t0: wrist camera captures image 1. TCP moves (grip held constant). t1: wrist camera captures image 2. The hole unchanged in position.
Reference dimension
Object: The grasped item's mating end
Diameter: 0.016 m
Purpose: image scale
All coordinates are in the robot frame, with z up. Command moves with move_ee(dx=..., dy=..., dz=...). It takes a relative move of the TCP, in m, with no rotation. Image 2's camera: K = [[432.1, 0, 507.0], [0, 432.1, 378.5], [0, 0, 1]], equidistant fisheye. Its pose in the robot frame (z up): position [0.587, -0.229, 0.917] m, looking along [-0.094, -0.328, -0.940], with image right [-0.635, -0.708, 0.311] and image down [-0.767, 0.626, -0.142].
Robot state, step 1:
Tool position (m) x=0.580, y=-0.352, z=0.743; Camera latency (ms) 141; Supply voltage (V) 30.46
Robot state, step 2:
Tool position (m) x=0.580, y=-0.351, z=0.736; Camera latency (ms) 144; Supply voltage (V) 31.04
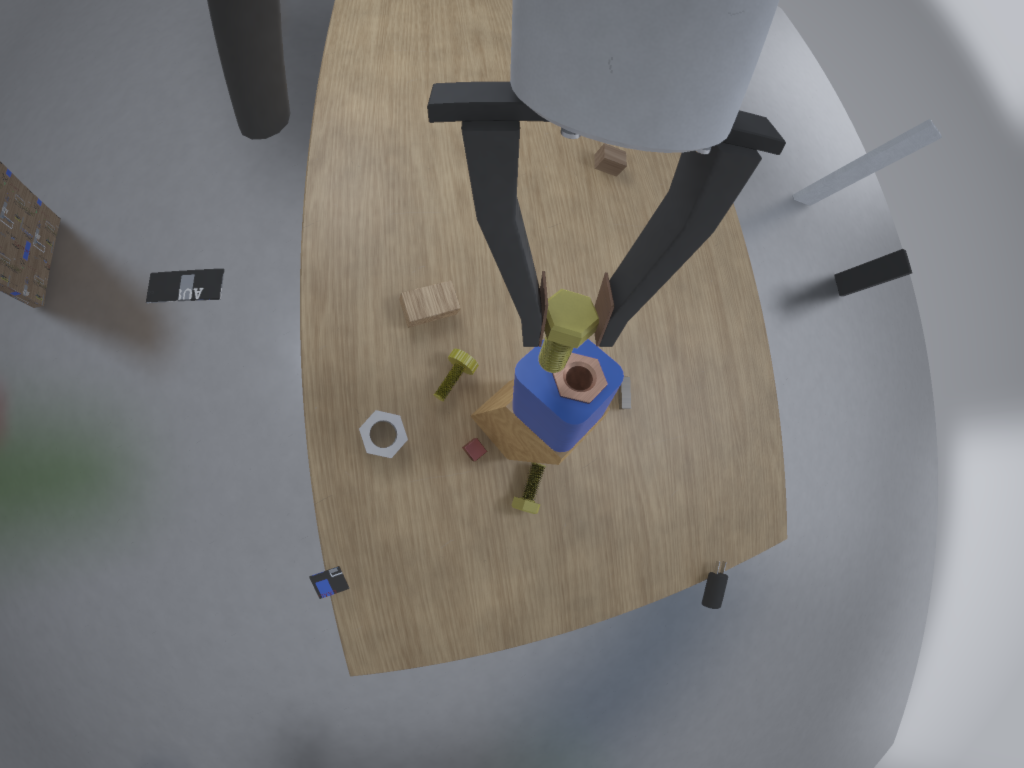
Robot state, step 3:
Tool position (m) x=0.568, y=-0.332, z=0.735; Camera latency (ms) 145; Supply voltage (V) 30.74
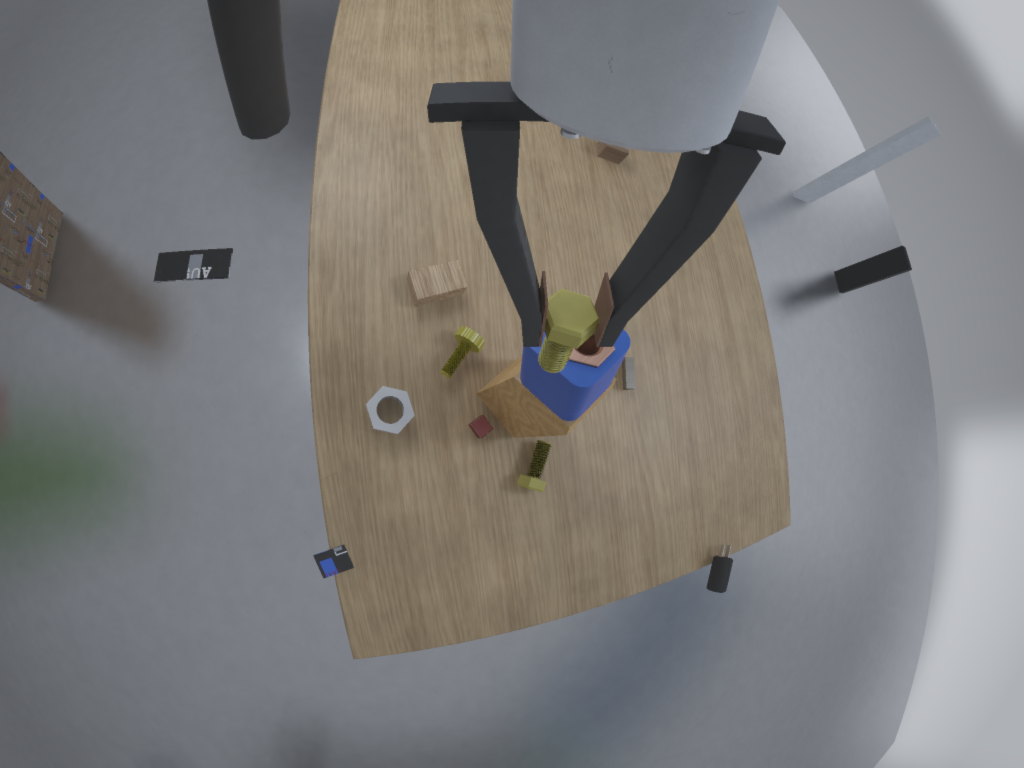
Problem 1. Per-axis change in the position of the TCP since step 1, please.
x=-0.012, y=0.020, z=-0.008
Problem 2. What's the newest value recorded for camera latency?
145 ms
